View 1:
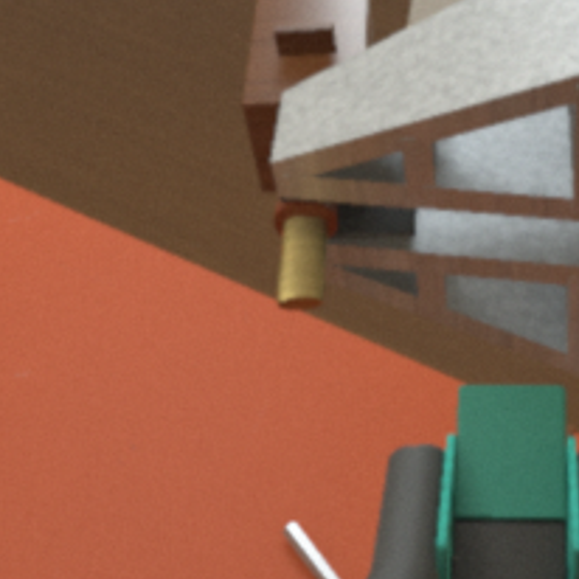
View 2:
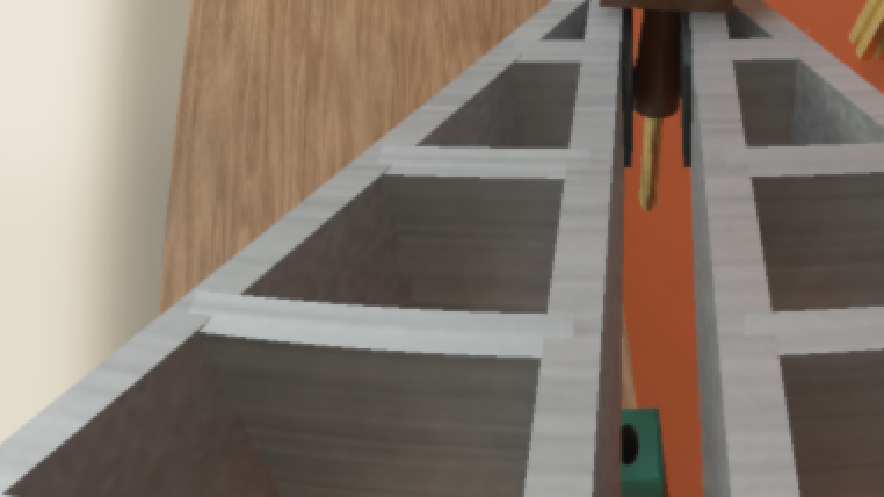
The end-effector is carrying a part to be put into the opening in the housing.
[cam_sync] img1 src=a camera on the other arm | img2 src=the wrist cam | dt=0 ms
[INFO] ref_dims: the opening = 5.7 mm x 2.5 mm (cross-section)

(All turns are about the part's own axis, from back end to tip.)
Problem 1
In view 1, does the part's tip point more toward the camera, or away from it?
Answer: toward

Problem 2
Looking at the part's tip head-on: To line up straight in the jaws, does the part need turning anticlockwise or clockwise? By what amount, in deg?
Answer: 0°
